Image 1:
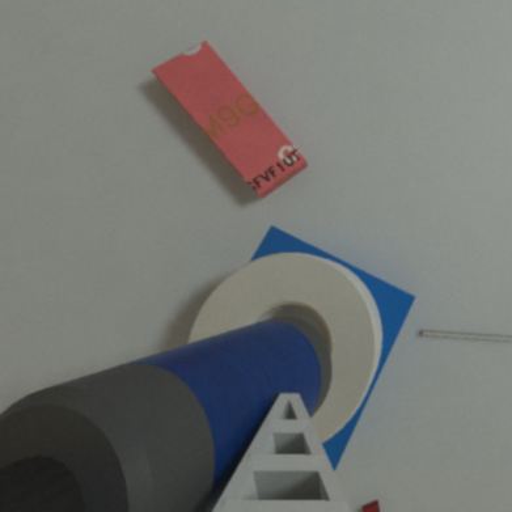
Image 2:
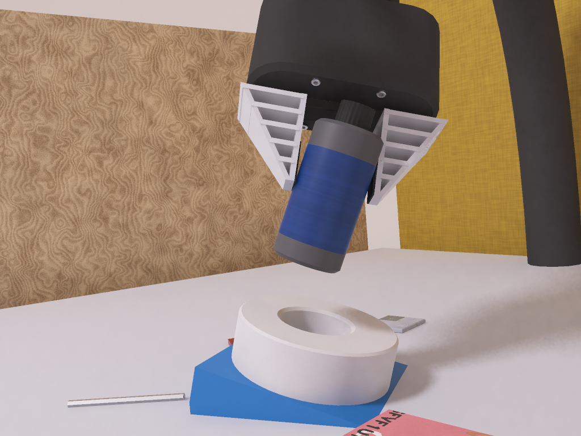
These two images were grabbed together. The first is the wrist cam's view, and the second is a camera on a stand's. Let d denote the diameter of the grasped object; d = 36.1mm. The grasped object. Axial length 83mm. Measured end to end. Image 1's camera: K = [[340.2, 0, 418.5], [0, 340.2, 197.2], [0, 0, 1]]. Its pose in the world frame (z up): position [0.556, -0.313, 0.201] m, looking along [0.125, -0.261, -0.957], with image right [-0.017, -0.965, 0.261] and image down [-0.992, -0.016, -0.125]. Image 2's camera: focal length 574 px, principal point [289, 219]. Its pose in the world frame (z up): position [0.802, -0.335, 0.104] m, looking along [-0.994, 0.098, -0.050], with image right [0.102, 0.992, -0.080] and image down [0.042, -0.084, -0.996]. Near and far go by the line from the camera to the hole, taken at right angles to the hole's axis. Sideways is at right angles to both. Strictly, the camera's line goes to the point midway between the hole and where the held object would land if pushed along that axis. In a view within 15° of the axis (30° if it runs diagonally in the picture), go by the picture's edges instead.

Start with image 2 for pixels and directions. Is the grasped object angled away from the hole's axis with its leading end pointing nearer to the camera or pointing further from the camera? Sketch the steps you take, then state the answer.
If it were straight, the grasped object would be seen about 78° from end-on
It's seen about 83° from end-on
Its rear end leans 83 - 78 = 5° further from the camera, so its leading end points nearer to the camera
Answer: nearer

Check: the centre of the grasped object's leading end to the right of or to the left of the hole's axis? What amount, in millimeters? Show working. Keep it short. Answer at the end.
Leading end at [305, 262], hole at [316, 320]
Gap along the axis ≈ 29.0 mm
Pushed straight in, it lands at [295, 316]
Its miss has a component of 21.1 px to the left
Scale that way ≈ 1.94 px/mm
Offset = 21.1 / 1.94 = 10.9 mm
Answer: left, 10.9 mm

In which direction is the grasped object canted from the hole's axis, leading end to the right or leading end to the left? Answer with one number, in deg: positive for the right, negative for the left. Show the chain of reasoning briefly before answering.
Leading end at [305, 262]
50 mm back along its center line: [337, 169]
If it were straight, that would be at [323, 165]
The difference has a component of 14.4 px to the right
At about 2.0 px/mm, that's 14.4 / 2.0 = 7.2 mm
Its rear end leans asin(7.2 / 50) = 8° that way, so its leading end points to the left
Answer: -8
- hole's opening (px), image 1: [284, 350]
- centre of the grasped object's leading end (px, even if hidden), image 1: [285, 368]
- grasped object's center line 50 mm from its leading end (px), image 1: [159, 445]
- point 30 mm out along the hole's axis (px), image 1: [253, 366]
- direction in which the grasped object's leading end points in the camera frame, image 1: [0.14, 0.17, 0.98]
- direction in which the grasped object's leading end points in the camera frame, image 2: [-0.32, 0.95, 0.06]
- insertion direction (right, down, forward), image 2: [-0.17, 0.97, 0.15]
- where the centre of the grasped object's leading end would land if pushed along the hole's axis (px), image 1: [309, 352]
